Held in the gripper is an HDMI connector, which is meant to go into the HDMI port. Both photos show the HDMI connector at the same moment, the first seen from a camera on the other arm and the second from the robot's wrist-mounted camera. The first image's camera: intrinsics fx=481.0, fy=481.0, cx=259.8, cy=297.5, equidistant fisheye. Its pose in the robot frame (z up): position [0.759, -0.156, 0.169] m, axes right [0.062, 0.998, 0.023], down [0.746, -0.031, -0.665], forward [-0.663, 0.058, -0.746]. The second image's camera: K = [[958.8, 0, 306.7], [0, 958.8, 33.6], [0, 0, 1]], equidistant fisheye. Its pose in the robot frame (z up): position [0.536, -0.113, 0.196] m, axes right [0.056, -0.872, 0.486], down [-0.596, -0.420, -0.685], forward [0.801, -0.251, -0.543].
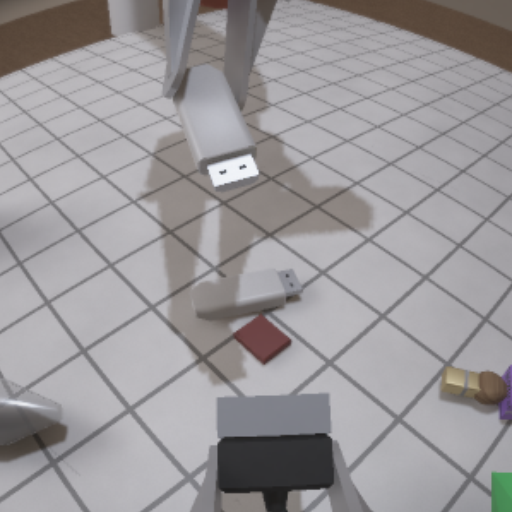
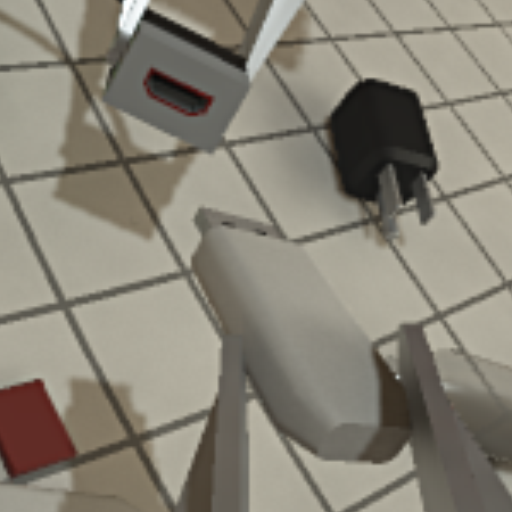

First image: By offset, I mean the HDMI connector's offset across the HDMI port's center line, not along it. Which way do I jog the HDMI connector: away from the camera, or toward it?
away
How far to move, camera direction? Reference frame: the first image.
4.1 mm away from the camera.
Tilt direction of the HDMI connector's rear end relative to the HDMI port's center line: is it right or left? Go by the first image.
Left
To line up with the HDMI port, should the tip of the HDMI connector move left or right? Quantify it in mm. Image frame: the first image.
7.7 mm right
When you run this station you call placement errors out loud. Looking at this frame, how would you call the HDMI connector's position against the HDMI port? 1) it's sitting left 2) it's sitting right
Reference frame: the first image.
1
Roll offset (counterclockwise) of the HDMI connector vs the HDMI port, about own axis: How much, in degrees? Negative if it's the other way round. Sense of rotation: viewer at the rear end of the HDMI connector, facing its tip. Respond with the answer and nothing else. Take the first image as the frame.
2
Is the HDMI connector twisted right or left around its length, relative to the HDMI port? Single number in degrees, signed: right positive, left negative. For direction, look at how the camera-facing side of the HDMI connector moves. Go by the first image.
2
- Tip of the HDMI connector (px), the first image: (237, 184)
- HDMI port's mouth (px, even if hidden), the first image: (271, 399)
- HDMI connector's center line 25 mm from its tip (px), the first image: (213, 124)
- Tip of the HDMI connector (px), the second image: (230, 226)
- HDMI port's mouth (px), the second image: (176, 94)
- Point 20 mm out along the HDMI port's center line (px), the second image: (176, 127)
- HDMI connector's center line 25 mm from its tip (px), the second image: (287, 321)
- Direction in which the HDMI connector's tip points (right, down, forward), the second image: [-0.39, -0.39, 0.84]
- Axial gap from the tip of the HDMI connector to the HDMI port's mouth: 63.5 mm
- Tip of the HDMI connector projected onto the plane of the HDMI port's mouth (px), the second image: (215, 95)
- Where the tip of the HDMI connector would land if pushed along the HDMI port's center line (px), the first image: (242, 398)
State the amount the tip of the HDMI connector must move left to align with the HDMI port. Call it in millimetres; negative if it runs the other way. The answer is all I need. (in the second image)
8.7
